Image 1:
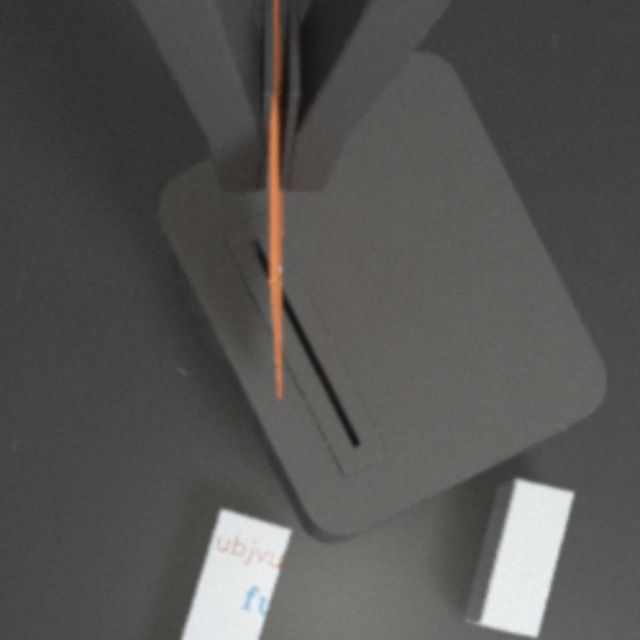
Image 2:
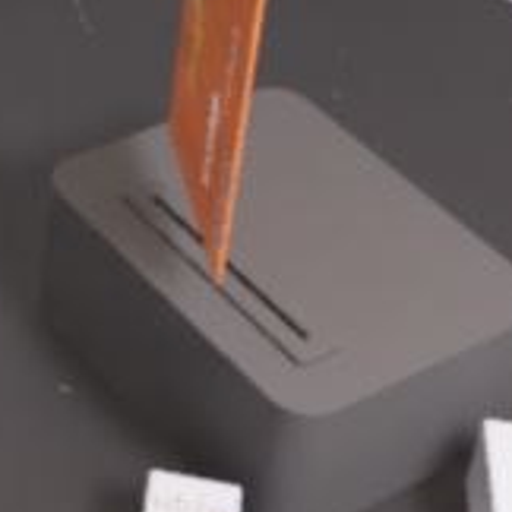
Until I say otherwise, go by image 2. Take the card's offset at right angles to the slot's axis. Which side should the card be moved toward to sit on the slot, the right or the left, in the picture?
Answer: right

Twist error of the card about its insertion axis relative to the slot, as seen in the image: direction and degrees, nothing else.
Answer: clockwise 27°

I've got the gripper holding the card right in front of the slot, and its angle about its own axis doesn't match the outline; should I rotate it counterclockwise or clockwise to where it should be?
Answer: Rotate it 27° counterclockwise.

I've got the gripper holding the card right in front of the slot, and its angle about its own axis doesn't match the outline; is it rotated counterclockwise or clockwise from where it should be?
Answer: It's rotated 27° clockwise from where it should be.

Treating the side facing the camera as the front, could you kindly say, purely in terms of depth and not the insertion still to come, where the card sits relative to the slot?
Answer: Behind it

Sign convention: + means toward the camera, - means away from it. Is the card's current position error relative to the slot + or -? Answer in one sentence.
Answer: The error is -.

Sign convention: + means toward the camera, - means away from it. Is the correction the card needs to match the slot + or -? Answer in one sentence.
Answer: The correction is +.
